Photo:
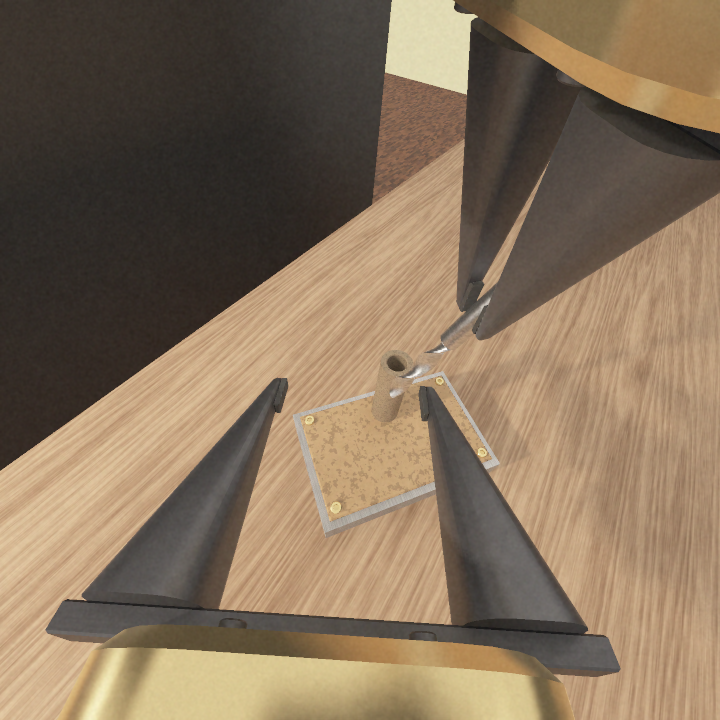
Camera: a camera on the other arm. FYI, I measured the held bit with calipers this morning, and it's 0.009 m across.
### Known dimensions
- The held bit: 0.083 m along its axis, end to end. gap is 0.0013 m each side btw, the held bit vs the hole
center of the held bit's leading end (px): (392, 390)
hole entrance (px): (397, 362)
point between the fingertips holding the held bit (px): (471, 320)
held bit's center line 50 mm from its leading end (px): (454, 336)
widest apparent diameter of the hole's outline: 20 px
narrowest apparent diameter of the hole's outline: 16 px
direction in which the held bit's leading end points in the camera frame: [-0.44, 0.52, 0.73]
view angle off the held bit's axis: 43.0 degrees
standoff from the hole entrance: 1.4 mm
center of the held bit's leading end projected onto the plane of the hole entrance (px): (392, 392)
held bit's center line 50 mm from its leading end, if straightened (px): (410, 326)

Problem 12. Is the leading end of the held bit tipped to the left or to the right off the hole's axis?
left

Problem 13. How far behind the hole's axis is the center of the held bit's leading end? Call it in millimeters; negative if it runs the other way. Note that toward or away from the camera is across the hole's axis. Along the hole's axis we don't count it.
-19.7

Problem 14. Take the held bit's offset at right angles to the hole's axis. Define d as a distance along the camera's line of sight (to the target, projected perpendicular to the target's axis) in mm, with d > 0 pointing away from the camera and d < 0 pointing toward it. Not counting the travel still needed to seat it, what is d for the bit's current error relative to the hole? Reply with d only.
-19.7
